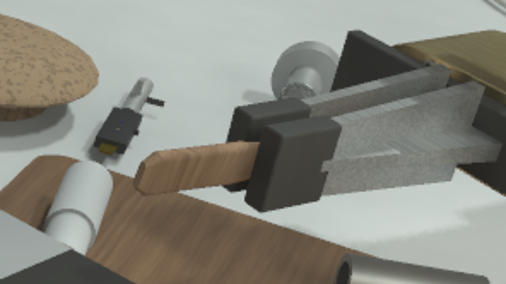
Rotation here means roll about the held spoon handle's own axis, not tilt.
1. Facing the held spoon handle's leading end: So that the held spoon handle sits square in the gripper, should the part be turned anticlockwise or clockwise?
anticlockwise
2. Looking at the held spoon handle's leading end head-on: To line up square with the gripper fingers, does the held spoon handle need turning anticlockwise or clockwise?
anticlockwise
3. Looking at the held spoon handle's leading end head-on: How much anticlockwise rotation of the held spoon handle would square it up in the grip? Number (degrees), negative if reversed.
8
